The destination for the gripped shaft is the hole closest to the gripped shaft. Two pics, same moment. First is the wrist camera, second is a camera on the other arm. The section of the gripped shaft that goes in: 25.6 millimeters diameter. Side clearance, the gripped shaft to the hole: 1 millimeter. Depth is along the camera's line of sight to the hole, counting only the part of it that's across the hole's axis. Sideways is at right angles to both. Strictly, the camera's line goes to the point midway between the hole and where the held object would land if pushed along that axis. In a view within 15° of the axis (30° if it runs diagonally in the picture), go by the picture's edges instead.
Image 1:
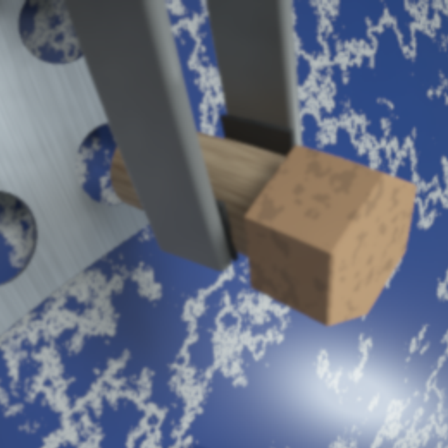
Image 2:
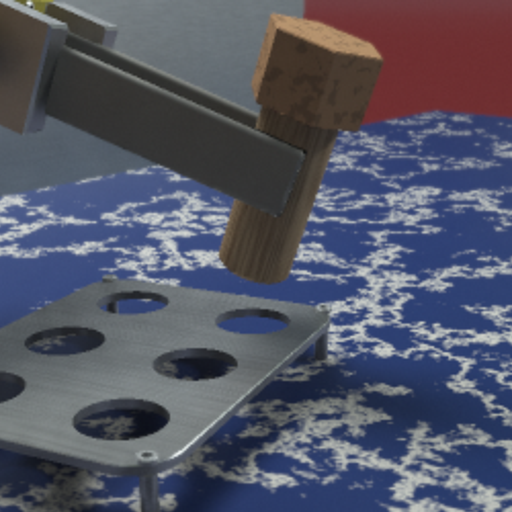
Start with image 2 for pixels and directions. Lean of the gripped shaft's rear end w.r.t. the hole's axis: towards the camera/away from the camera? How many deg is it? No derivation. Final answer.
7° towards

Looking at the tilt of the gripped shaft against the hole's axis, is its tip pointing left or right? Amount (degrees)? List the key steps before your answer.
Tip at (252, 268)
50 mm back along its center line: (298, 124)
If it were straight, that would be at (253, 114)
The difference has a component of 44.5 px right
At about 3.14 px/mm, that's 44.5 / 3.14 = 14.2 mm
Its rear end leans asin(14.2 / 50) = 16° that way, so its tip points left
=> 16° left

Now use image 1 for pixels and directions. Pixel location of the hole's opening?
(114, 163)

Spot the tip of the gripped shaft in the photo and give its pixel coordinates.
(143, 162)

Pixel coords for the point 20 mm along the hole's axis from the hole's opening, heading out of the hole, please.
(147, 158)

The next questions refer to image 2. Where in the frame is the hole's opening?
(252, 320)

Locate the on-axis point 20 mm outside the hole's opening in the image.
(252, 266)

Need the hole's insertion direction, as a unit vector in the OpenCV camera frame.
[0.01, 0.86, 0.50]

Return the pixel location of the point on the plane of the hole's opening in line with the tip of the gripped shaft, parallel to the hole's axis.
(252, 322)

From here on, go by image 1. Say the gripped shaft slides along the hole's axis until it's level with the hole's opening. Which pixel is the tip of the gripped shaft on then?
(110, 167)
